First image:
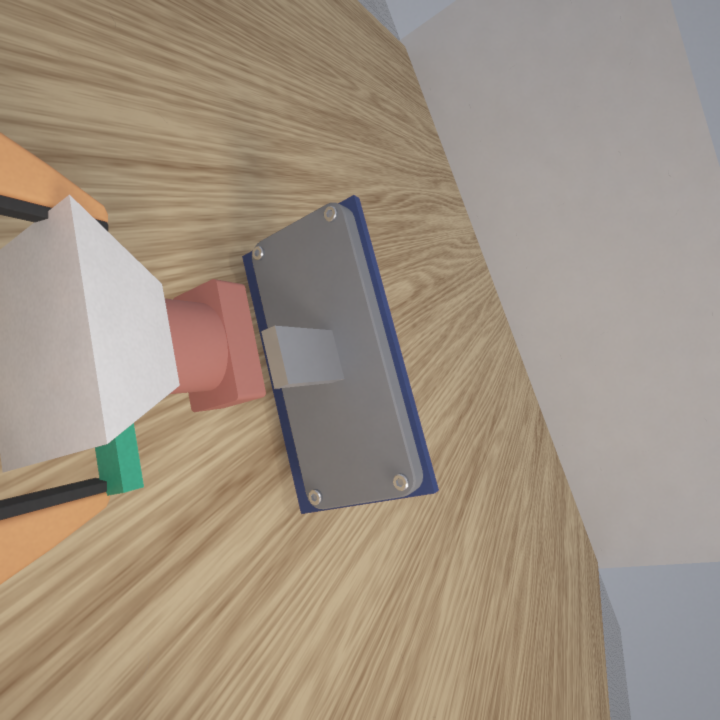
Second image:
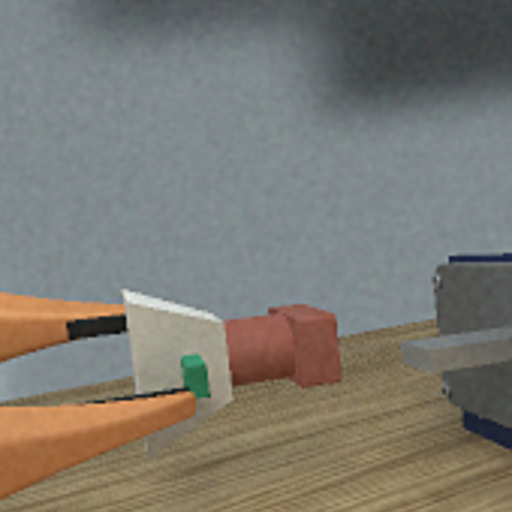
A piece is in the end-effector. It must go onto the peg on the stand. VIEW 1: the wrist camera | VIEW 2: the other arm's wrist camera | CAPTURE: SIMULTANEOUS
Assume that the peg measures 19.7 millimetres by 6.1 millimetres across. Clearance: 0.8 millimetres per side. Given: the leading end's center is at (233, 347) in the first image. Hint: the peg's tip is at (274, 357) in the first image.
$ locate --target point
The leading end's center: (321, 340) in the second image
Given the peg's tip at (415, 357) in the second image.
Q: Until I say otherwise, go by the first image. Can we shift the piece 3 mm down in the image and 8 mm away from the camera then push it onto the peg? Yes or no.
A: No. Twist the piece 2° counterclockwise, as seen from its tail end. Then make that move, and slide it straight on.
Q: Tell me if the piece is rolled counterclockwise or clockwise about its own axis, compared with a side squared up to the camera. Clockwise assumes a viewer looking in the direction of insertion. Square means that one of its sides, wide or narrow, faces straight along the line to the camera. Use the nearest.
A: counterclockwise
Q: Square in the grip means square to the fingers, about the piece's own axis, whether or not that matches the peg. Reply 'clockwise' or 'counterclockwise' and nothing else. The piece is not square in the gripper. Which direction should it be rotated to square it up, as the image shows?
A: clockwise
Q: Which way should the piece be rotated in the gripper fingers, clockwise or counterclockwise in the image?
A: Clockwise
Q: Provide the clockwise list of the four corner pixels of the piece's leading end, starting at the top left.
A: (202, 302), (244, 282), (267, 396), (221, 409)
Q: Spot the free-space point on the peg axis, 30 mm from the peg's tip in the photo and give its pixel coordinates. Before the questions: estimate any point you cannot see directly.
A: (200, 358)
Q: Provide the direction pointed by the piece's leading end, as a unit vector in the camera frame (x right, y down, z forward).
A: [0.49, 0.00, 0.87]
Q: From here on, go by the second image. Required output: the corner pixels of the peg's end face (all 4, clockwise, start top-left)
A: (400, 342), (429, 350), (431, 373), (402, 363)
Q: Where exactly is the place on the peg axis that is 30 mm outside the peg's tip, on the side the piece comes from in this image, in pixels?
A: (308, 373)
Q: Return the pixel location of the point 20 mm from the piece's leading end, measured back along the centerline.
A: (245, 350)
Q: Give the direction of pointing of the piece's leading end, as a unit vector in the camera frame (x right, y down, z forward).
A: [0.95, -0.13, 0.28]
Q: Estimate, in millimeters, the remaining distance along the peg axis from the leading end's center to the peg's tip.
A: 25 mm
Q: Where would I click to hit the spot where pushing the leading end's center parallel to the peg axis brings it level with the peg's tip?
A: (411, 327)
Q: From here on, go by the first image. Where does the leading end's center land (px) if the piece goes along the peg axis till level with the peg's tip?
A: (292, 348)
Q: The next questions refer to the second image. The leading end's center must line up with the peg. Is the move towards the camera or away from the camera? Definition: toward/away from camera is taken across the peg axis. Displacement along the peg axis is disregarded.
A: away
